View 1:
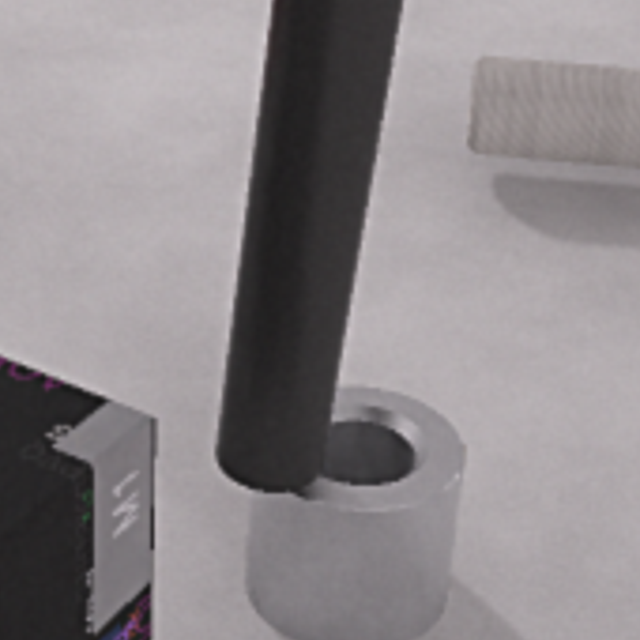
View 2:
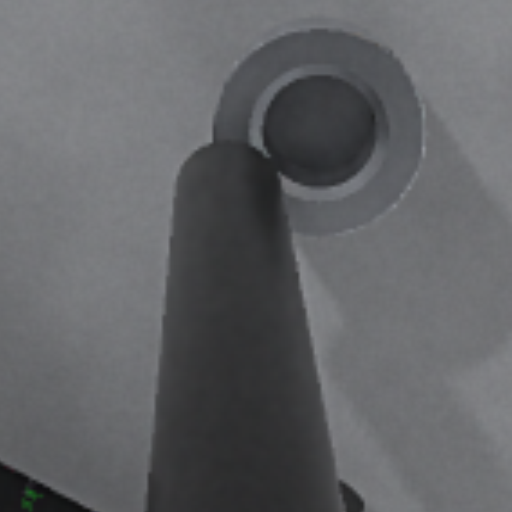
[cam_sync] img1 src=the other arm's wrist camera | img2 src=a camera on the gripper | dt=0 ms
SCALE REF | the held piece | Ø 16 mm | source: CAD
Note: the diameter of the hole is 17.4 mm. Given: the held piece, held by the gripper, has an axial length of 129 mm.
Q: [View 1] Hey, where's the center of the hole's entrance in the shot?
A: (359, 443)
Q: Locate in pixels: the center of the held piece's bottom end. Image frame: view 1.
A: (269, 455)
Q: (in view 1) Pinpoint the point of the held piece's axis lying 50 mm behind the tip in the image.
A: (313, 165)
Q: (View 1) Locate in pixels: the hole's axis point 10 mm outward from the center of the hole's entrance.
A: (364, 388)
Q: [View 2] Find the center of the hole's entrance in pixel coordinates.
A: (319, 133)
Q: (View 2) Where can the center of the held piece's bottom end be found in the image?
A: (228, 192)
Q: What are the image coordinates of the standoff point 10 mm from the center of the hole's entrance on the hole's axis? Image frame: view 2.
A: (319, 142)
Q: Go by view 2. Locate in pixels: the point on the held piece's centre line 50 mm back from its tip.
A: (233, 303)
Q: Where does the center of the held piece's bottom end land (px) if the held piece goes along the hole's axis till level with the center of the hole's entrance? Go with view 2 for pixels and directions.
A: (229, 188)
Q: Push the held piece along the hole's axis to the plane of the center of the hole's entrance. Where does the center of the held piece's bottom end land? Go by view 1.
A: (268, 473)
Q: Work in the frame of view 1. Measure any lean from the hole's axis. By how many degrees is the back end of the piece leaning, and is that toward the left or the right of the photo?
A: 4°, toward the right.
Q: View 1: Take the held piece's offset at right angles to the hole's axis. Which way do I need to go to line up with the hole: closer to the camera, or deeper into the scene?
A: Deeper into the scene.
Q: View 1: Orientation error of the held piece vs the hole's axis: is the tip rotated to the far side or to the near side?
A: Far side
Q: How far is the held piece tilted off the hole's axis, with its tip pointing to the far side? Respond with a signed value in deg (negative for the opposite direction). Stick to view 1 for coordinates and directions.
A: 5
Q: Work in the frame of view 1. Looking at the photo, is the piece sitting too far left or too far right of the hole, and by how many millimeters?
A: Too far left, 13.2 mm
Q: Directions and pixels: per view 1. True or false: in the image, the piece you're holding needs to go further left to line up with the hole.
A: False
